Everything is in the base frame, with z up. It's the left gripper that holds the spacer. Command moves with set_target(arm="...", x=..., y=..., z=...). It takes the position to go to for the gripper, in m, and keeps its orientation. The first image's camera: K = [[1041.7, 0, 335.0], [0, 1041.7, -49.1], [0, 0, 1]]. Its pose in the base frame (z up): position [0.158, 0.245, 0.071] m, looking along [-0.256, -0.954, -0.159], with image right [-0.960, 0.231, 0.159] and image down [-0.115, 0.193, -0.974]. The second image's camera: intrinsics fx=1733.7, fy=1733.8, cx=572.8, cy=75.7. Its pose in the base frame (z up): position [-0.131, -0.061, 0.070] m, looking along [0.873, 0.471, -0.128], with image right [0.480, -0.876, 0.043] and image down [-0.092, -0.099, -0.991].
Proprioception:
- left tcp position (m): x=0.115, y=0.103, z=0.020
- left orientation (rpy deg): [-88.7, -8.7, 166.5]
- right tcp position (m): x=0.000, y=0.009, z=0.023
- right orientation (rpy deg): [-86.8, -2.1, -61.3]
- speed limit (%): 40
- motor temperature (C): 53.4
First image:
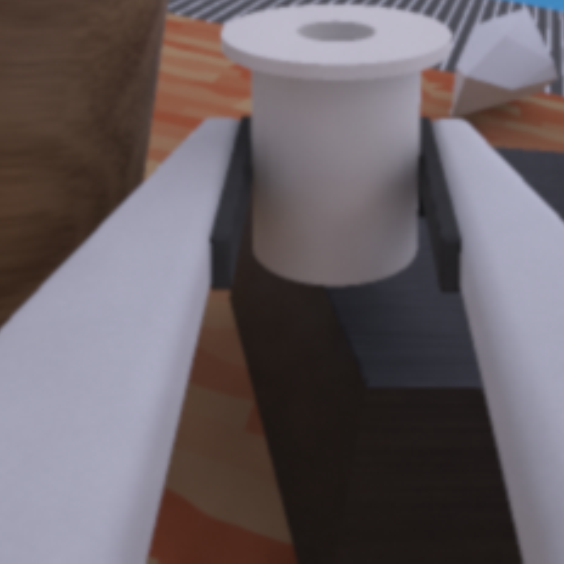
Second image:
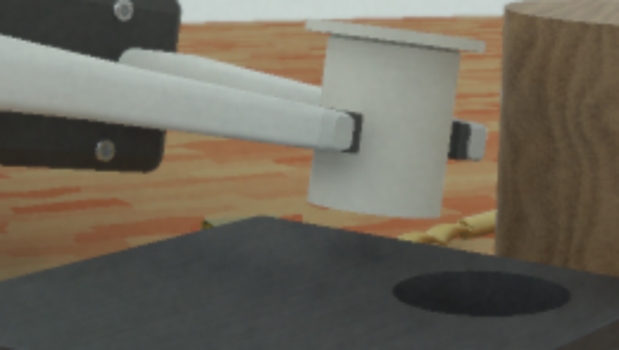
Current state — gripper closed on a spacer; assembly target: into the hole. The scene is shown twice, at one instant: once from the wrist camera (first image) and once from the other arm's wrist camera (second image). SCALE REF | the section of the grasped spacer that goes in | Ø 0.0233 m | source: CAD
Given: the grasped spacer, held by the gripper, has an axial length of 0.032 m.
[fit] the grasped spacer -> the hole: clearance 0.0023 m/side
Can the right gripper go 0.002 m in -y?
set_target(arm="right", x=0.000, y=0.007, z=0.023)
